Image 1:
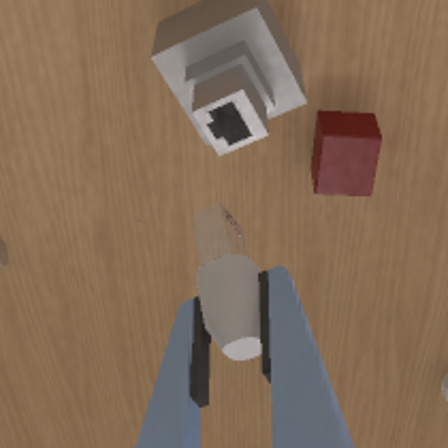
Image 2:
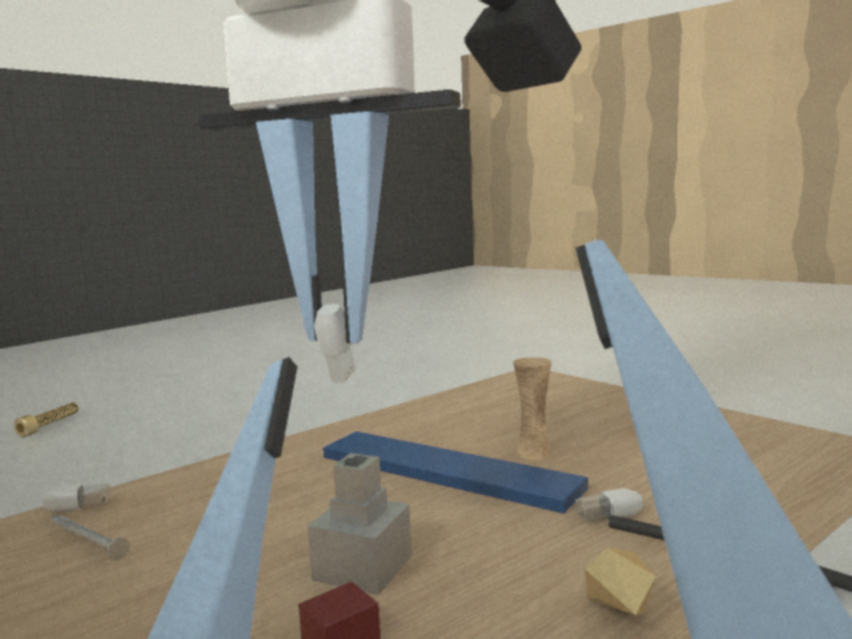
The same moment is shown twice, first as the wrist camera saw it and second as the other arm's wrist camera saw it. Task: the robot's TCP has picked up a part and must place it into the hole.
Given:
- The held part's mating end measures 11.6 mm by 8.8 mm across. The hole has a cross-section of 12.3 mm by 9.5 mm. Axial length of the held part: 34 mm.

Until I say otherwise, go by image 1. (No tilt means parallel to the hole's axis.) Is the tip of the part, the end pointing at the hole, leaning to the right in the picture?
No
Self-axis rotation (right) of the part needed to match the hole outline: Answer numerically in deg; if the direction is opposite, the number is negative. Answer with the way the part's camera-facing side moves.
0
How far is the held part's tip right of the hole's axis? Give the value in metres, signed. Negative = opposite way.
-0.0030
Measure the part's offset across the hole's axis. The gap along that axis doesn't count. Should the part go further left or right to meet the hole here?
right
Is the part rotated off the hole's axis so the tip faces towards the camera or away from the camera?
towards
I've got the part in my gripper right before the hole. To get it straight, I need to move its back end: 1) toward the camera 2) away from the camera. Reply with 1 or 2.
1
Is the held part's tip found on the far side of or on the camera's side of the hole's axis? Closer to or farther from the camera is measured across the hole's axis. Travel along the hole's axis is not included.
far side
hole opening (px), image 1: (230, 123)
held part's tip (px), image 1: (218, 219)
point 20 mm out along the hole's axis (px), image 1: (230, 163)
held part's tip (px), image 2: (343, 375)
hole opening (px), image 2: (356, 461)
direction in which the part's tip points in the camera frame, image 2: [0.14, 0.87, 0.47]
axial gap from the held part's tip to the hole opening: 0.0405 m
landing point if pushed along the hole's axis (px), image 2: (349, 460)
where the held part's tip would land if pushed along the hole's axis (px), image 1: (219, 129)
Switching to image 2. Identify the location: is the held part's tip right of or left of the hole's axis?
left
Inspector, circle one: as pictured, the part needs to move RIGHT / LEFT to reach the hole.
Right
